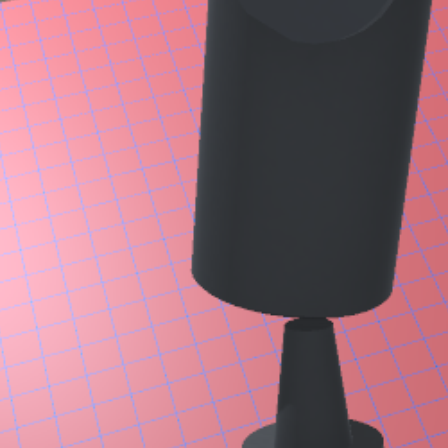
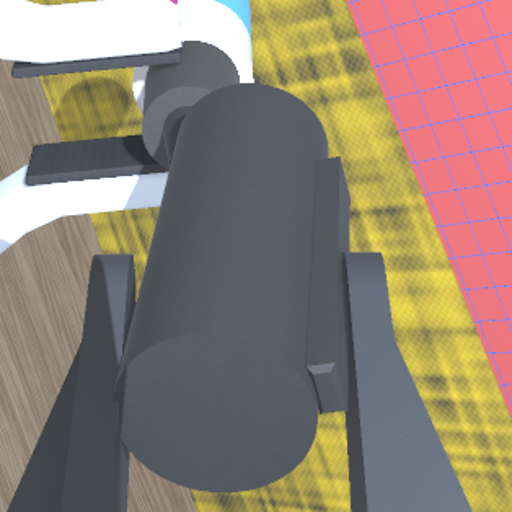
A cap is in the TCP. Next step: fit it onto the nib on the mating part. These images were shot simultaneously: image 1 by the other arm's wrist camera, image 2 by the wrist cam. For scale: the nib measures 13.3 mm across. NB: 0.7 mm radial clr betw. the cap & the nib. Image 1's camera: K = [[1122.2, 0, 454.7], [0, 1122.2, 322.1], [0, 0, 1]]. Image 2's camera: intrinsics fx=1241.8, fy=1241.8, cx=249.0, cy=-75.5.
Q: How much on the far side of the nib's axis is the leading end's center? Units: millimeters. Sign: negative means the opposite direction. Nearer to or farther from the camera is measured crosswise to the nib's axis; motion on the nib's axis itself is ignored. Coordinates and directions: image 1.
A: 8.4
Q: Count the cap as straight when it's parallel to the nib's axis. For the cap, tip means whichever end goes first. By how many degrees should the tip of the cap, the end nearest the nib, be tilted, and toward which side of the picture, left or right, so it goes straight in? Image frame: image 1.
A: 8° to the right
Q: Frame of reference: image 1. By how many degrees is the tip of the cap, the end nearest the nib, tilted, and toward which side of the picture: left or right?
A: 8° to the left
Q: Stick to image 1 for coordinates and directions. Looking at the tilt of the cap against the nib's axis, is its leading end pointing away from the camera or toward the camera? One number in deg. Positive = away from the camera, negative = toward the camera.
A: 7
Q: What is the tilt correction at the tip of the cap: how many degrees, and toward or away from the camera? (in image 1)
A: 7° toward the camera
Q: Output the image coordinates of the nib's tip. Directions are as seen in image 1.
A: (308, 324)
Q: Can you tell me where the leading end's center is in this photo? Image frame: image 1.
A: (293, 279)
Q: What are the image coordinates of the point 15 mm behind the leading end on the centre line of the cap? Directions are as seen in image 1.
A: (309, 113)
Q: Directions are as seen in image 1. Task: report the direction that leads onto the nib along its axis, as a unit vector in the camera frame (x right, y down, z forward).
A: [0.00, 0.96, 0.29]
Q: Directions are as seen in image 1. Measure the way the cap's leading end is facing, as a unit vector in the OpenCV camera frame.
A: [-0.15, 0.91, 0.38]
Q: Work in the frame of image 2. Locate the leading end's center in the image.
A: (252, 148)
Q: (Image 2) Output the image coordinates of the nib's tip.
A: (186, 165)
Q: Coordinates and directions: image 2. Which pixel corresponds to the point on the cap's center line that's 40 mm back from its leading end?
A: (216, 398)
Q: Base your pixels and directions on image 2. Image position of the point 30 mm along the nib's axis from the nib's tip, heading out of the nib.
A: (174, 298)
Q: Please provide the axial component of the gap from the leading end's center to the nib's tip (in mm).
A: 1.7 mm
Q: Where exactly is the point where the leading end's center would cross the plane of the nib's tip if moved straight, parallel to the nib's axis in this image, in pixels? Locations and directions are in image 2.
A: (252, 142)
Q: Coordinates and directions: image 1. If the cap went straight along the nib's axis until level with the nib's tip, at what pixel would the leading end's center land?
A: (294, 298)
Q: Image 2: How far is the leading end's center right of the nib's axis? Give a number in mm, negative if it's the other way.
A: 7.8
